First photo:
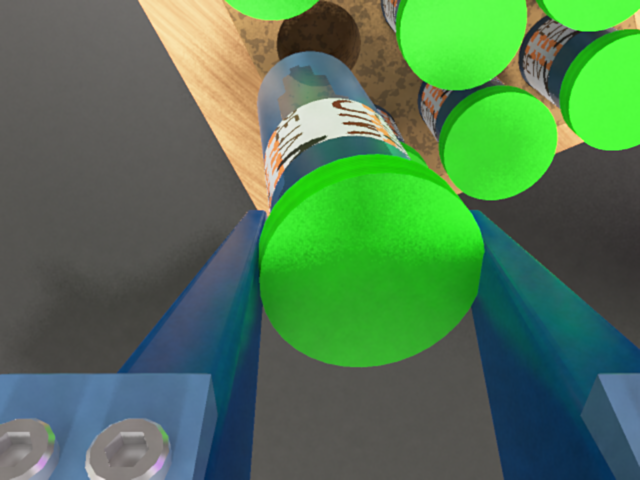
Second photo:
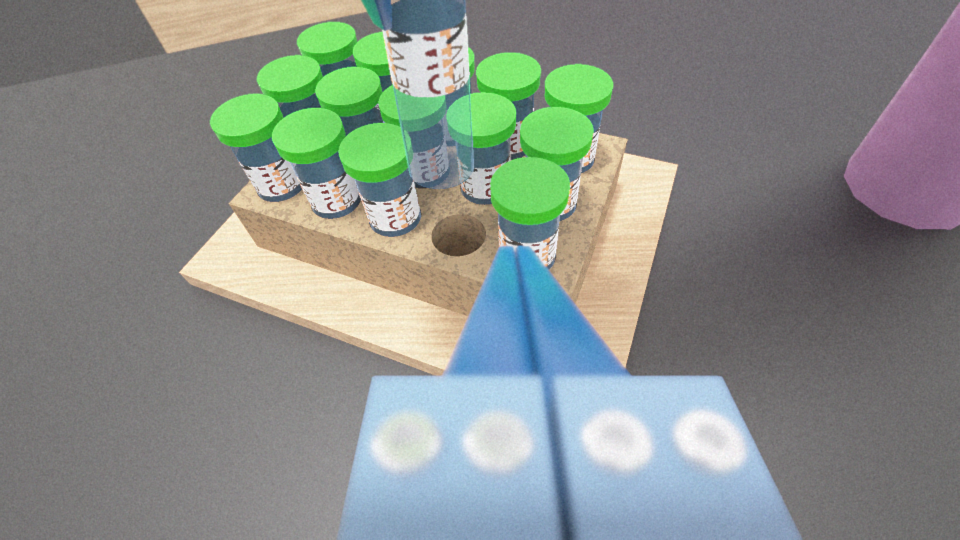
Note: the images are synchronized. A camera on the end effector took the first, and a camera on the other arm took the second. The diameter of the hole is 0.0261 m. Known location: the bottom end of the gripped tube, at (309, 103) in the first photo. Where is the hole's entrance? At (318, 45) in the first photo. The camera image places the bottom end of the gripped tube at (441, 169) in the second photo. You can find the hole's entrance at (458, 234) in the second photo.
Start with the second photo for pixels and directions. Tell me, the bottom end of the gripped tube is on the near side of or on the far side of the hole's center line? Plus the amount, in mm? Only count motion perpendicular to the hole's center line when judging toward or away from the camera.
Near side, 5.8 mm
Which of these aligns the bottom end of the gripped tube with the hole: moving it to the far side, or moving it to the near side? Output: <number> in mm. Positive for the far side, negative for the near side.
+5.8
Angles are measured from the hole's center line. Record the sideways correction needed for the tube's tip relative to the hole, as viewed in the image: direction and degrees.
Right, 2°
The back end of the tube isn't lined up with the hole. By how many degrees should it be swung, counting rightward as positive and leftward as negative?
-2°
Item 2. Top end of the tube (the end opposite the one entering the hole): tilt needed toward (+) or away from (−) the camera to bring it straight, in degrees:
3°
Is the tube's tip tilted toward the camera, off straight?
Yes.
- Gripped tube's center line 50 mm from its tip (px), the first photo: (340, 188)
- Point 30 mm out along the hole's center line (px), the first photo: (327, 71)
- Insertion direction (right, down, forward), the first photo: [-0.07, -0.51, 0.86]
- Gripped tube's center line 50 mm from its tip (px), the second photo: (426, 42)
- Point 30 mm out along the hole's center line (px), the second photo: (452, 189)
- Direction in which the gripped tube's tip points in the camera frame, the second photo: [0.03, 0.63, 0.78]
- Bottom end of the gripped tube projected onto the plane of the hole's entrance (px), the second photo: (453, 244)
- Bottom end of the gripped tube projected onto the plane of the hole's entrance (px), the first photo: (300, 54)
